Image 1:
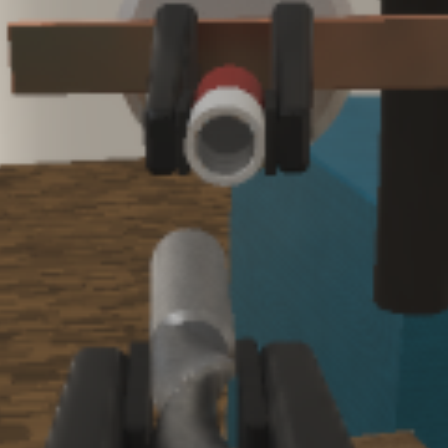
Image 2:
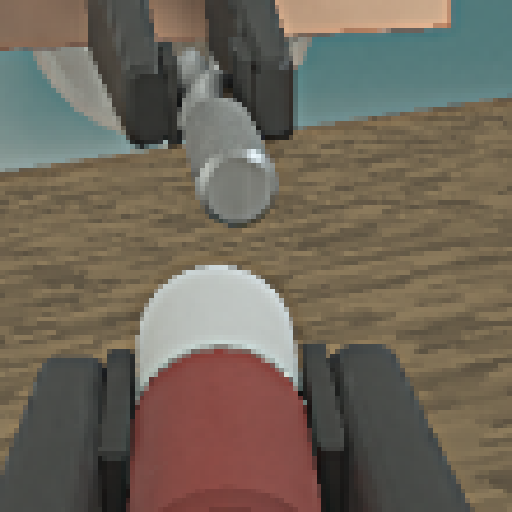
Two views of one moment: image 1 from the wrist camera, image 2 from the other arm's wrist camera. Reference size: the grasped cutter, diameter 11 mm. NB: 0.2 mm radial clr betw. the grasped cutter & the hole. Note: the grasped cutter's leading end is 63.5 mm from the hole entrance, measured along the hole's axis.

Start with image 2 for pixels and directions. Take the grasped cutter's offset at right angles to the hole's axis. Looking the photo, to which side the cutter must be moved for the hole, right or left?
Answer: Left
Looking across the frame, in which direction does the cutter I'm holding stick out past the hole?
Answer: To the right.
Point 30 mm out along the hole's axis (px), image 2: [210, 242]
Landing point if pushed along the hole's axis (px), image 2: [258, 374]
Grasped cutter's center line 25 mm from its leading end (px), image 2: [223, 147]
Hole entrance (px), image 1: [225, 146]
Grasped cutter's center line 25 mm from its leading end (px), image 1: [191, 322]
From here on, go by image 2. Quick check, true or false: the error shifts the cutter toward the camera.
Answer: False
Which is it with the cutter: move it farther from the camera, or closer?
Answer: Move it closer to the camera, 4.2 mm.
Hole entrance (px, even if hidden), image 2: [215, 338]
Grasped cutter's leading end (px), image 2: [238, 190]
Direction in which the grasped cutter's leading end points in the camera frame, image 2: [0.06, 0.37, -0.93]
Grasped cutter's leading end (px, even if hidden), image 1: [188, 262]
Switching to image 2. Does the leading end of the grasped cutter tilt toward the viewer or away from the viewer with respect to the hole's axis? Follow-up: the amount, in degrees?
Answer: 2 degrees toward
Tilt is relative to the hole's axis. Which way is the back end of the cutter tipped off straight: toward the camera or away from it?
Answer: The back end is tipped away from the camera.
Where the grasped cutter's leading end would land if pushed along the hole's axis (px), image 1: [203, 167]
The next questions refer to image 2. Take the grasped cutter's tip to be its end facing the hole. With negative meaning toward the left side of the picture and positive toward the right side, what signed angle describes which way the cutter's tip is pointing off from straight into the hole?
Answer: +3°
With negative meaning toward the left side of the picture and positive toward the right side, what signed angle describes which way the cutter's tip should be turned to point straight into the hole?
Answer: -3°
